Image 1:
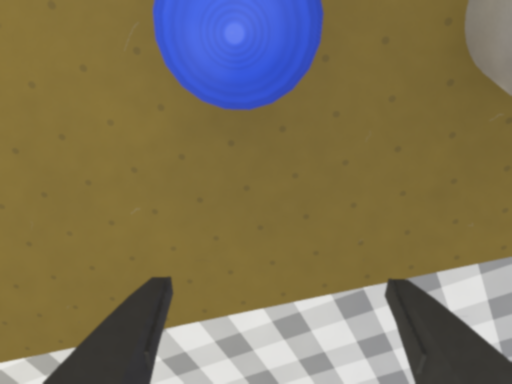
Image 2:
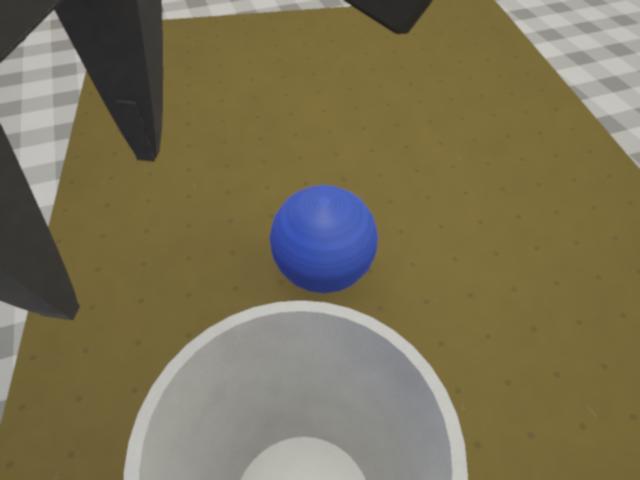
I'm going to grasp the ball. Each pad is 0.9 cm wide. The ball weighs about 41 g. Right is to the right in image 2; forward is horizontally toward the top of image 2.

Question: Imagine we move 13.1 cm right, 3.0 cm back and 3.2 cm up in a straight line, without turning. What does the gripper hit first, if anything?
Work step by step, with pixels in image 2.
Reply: Path of the gripper's tip: (112, 224) to (427, 229)
Height above the table: 3.9 cm to 7.1 cm
After 6.5 cm, a finger hits the cup at (225, 319).
Answer: The cup
